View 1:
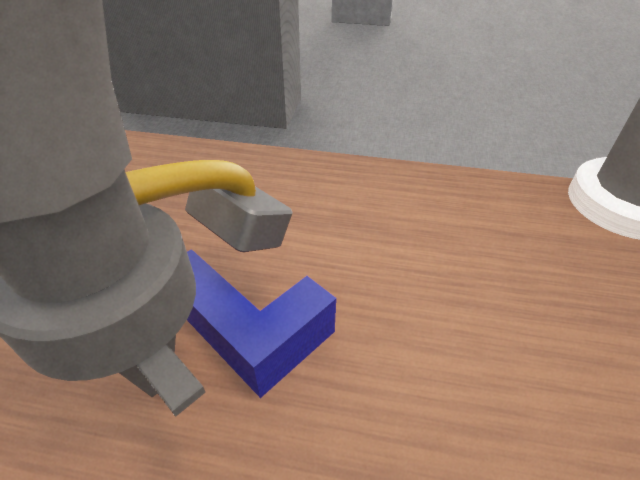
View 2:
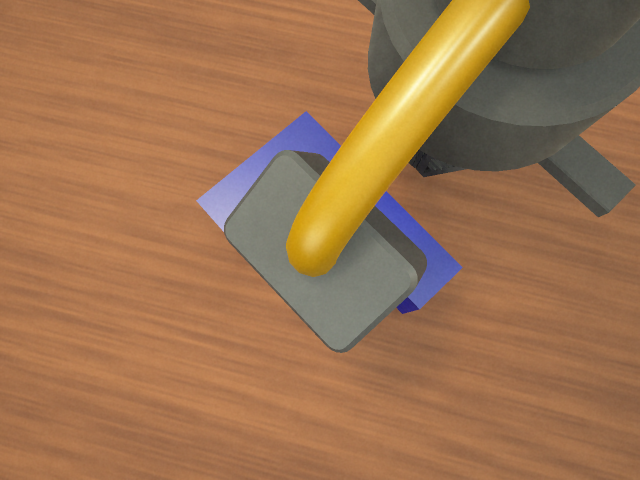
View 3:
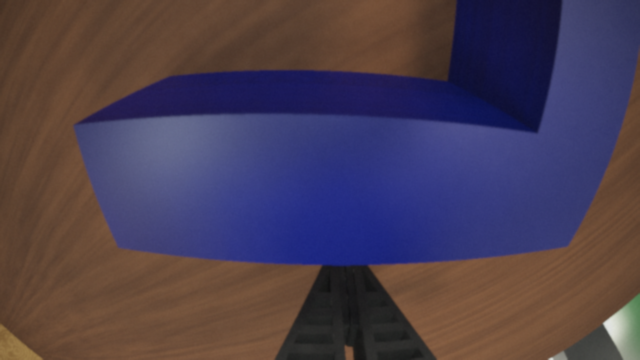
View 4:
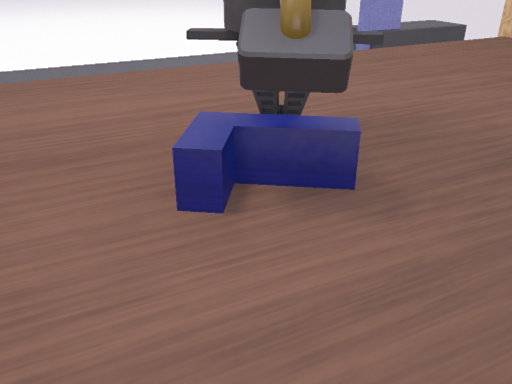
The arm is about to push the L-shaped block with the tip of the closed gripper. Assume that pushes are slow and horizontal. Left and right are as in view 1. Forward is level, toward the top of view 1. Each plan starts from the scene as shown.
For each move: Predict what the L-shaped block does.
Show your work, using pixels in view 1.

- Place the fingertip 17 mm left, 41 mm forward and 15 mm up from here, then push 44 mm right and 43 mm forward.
Center of mass: (244, 319)
Path: (140, 307) to (224, 256)
Looking along the push, its line passes 50 mm left of the center of mass.
Pushing on the left turns it clockwise.
Answer: It slides, and turns clockwise by about 40° (seen from above).

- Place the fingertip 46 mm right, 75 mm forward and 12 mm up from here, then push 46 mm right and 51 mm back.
Center of mass: (244, 319)
Path: (251, 268) to (320, 334)
Looking along the push, its line passes 27 mm left of the center of mass.
Pushing on the left turns it clockwise.
Answer: It slides, and turns clockwise by about 30° (seen from above).

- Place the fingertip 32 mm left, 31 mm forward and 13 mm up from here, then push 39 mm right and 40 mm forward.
Center of mass: (244, 319)
Path: (110, 323) to (191, 272)
Looking along the push, its line passes 54 mm left of the center of mass.
Pushing on the left turns it clockwise.
Answer: It slides, and turns clockwise by about 20° (seen from above).
